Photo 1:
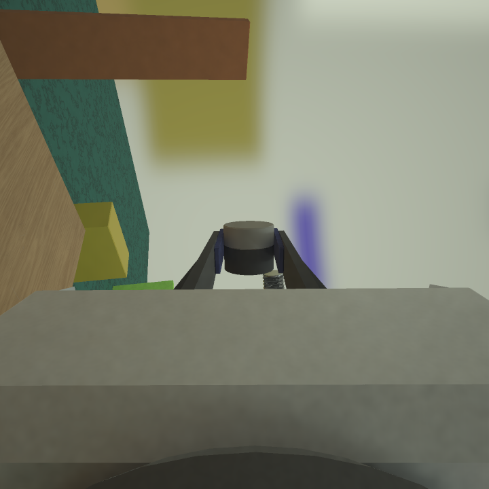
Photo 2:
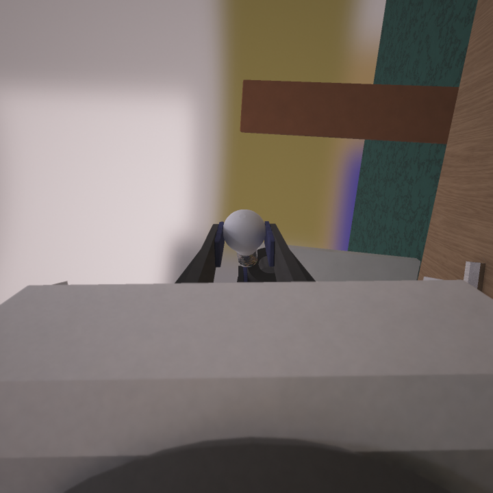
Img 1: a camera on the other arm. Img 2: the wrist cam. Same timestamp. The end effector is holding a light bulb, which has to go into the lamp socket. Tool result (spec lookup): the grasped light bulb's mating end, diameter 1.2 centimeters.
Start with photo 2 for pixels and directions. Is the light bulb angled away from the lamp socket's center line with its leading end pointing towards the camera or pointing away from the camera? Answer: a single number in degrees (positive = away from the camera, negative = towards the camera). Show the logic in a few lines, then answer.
If it were straight, the light bulb would be seen about 38° from end-on
It's seen about 36° from end-on
Its back end leans 38 - 36 = 2° towards the camera, so its leading end points away from the camera
Answer: 2
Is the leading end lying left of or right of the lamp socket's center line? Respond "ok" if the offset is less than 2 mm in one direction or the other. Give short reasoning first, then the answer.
Leading end at (247, 259), lamp socket at (269, 264)
Gap along the axis ≈ 3.4 mm
Pushed straight in, it lands at (247, 263)
Its miss has a component of 21.8 px left
Scale that way ≈ 1.66 px/mm
Offset = 21.8 / 1.66 = 13.1 mm
Answer: Left
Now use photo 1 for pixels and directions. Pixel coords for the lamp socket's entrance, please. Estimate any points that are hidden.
(249, 267)
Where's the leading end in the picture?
(272, 272)
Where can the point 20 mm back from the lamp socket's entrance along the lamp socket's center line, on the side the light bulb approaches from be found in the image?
(249, 301)
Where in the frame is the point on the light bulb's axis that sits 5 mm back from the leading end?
(273, 281)
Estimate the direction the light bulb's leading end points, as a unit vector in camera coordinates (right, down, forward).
[-0.09, -0.98, -0.19]
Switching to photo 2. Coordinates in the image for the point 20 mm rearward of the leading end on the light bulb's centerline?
(245, 238)
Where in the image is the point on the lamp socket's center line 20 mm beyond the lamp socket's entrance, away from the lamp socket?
(271, 242)
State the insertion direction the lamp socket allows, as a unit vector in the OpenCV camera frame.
[0.00, 0.64, 0.76]
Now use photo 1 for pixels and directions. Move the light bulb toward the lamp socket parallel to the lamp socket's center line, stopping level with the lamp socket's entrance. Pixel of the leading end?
(272, 266)
